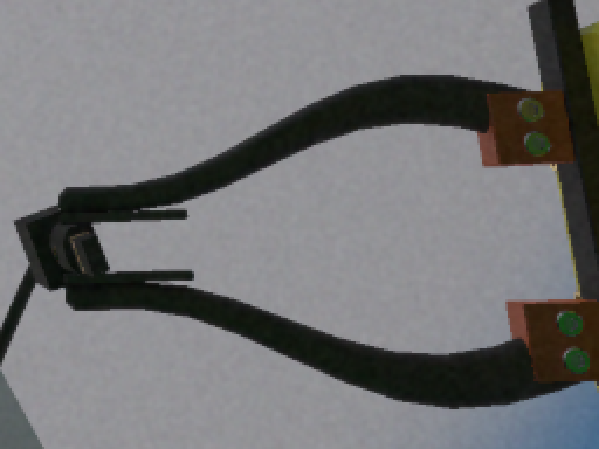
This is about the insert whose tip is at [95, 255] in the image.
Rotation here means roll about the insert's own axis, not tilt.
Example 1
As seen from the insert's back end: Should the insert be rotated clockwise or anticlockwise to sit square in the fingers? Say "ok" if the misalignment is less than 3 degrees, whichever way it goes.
Anticlockwise

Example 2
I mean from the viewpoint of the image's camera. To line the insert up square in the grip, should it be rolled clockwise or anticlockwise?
Clockwise

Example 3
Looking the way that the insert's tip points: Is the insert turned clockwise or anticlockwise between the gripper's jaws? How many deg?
18 degrees clockwise
